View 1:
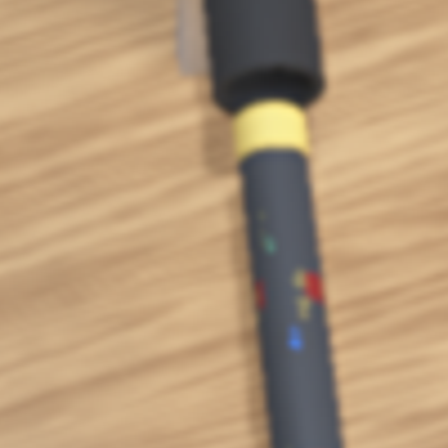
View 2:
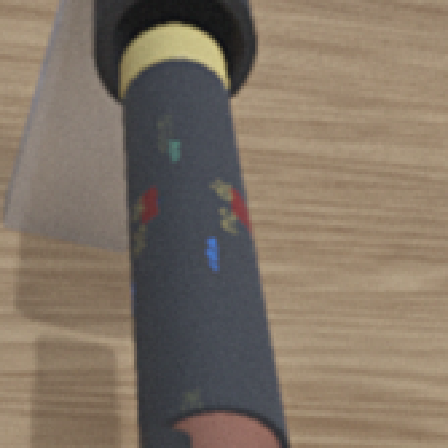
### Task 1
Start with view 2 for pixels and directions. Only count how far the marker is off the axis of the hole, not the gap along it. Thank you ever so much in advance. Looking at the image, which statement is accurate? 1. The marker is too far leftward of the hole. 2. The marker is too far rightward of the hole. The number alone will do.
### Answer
1

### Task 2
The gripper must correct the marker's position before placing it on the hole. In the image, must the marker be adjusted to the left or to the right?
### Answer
To the right

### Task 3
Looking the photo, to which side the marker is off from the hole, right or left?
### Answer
Left
